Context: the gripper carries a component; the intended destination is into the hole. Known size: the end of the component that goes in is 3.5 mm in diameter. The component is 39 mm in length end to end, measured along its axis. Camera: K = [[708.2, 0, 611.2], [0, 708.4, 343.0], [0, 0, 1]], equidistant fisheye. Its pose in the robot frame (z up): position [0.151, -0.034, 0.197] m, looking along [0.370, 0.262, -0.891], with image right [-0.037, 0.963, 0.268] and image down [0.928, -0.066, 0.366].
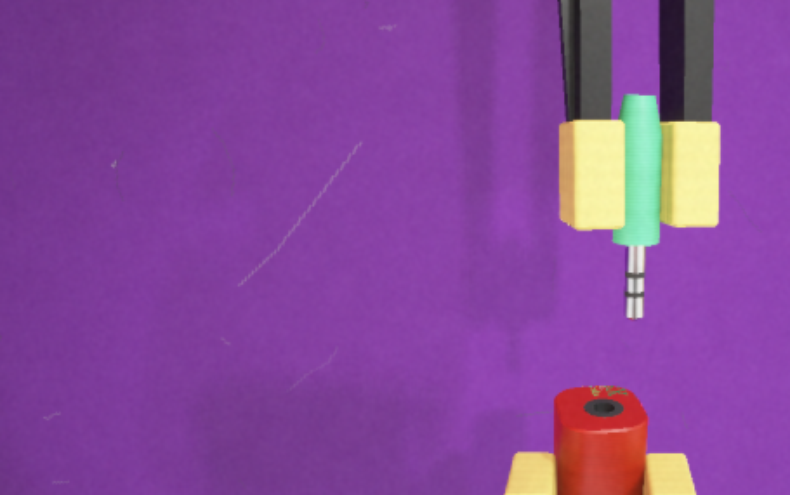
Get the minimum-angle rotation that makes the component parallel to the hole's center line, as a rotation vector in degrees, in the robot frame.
[0, 1, -1]

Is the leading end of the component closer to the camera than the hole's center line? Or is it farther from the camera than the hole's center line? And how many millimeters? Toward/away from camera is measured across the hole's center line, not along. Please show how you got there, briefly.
Tip at (633, 317), hole at (603, 407)
Gap along the axis ≈ 17.3 mm
Pushed straight in, it lands at (629, 405)
Its miss has a component of 3.9 px farther from the camera
Scale that way ≈ 2.44 px/mm
Offset = 3.9 / 2.44 = 1.6 mm
=> Farther, 1.6 mm

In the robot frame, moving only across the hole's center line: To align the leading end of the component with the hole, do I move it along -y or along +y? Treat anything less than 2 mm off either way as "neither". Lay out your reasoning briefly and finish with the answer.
Move right ≈ -4.7 mm, along [0.00, 0.96, 0.29]
Move farther from the camera ≈ -1.6 mm, along [0.00, 0.29, -0.96]
y: -4.7 × 0.96 + -1.6 × 0.29 = -5.0 mm
=> -y

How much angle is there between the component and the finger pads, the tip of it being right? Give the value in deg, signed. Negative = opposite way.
0

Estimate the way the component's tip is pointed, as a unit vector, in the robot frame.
[1.00, 0.01, 0.02]

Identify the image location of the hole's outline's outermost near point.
(603, 412)

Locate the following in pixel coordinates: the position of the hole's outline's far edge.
(604, 402)

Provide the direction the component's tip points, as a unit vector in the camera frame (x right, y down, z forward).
[-0.02, 0.93, 0.35]

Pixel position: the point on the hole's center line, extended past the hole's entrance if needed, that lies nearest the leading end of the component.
(607, 319)

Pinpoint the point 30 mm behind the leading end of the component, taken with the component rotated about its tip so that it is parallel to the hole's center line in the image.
(642, 148)
